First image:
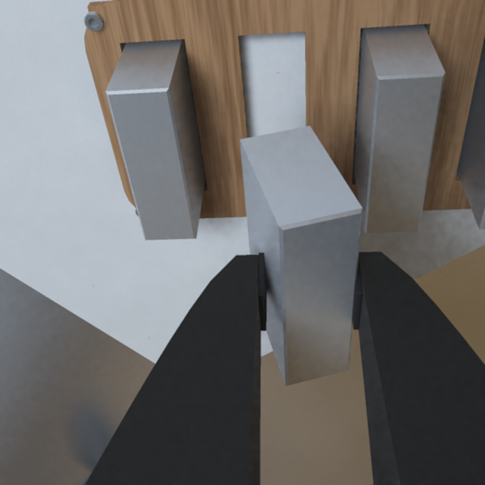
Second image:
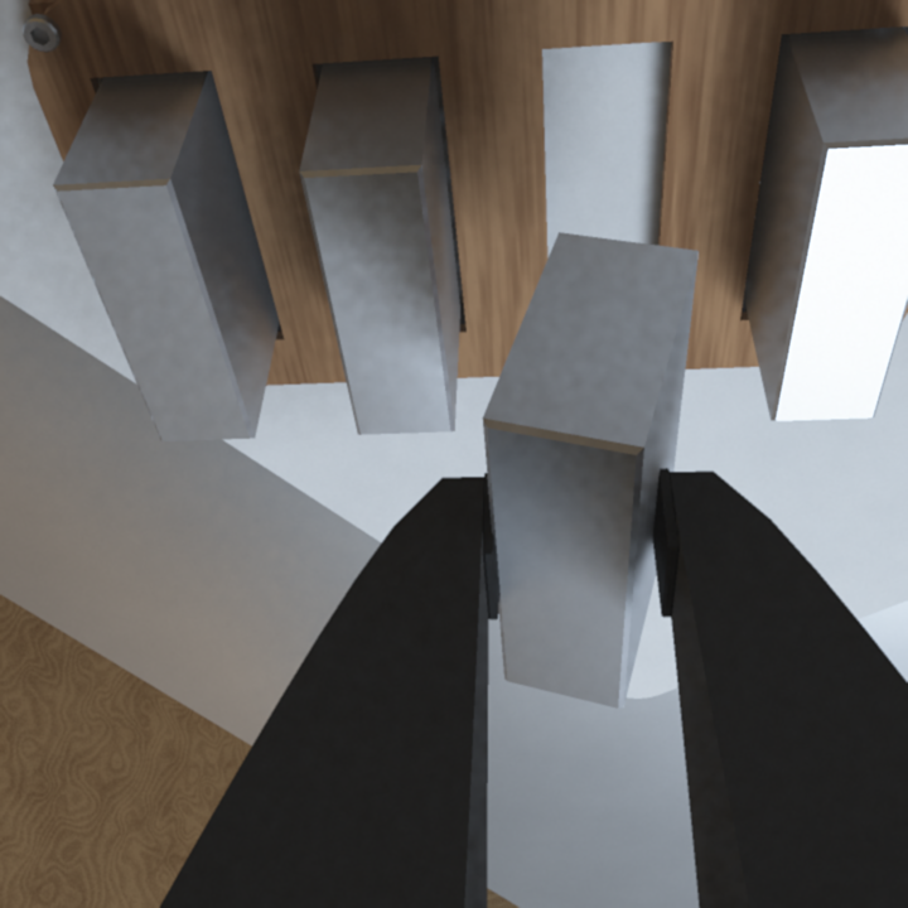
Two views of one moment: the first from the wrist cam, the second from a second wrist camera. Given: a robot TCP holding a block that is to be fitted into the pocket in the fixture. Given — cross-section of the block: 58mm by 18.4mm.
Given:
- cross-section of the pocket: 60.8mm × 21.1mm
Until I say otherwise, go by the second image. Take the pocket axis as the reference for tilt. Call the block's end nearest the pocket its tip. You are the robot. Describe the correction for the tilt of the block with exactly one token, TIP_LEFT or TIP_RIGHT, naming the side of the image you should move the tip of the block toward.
TIP_LEFT
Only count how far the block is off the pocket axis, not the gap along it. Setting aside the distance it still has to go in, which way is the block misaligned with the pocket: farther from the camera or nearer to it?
Nearer
